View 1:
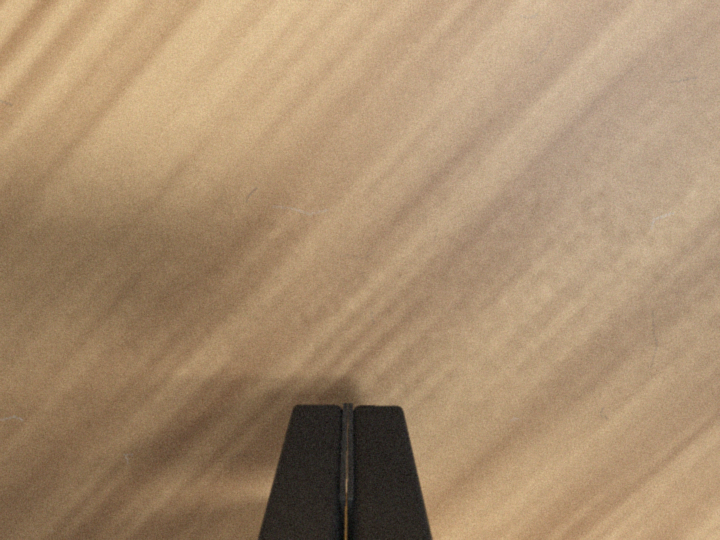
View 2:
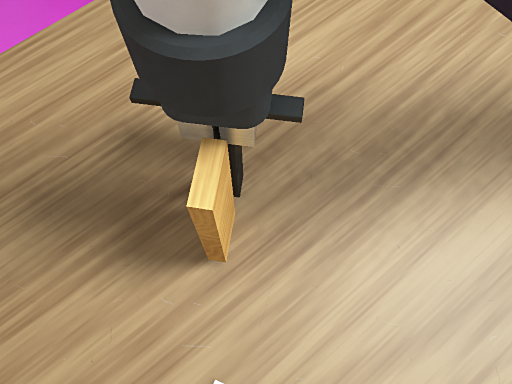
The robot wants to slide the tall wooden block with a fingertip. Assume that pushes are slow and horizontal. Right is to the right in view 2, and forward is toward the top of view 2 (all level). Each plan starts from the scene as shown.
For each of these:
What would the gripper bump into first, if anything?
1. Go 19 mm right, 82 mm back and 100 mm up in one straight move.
The tall wooden block
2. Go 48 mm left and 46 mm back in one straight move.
The tall wooden block
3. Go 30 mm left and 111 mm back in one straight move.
The tall wooden block
